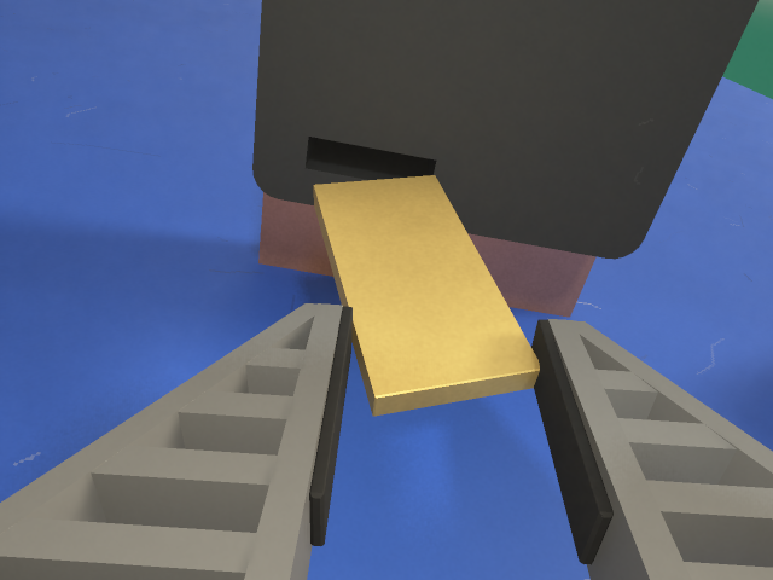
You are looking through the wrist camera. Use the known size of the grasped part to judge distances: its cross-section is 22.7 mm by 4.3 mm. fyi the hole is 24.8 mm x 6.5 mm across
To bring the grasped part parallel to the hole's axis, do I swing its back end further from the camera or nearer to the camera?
Nearer
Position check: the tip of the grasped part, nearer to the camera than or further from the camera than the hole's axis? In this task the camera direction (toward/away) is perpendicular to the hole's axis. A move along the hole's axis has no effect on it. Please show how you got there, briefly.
Leading end at [374, 189], hole at [370, 164]
Gap along the axis ≈ 8.0 mm
Pushed straight in, it lands at [377, 173]
Its miss has a component of 7.7 px further from the camera
Scale that way ≈ 4.89 px/mm
Offset = 7.7 / 4.89 = 1.6 mm
=> Further
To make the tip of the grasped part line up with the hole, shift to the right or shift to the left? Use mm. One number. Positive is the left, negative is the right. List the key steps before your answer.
Leading end at [374, 189], hole at [370, 164]
Gap along the axis ≈ 8.0 mm
Pushed straight in, it lands at [377, 173]
Its miss has a component of 7.9 px to the right
Scale that way ≈ 5.14 px/mm
Offset = 7.9 / 5.14 = 1.5 mm
=> 1.5
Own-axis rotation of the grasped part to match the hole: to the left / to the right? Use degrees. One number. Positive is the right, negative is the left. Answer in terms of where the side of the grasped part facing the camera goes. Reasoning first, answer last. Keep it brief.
Across its leading end, its midline runs from [313, 194] to [433, 184]
Matched to the hole, that would run from [313, 187] to [431, 190]
So it's rolled about 7° to the left
=> 7
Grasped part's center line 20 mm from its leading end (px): [404, 259]
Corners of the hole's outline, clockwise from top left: [308, 136], [436, 160], [429, 191], [305, 168]
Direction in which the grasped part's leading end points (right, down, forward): [-0.25, -0.69, 0.68]
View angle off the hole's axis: 21°
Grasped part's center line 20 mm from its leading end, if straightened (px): [367, 239]
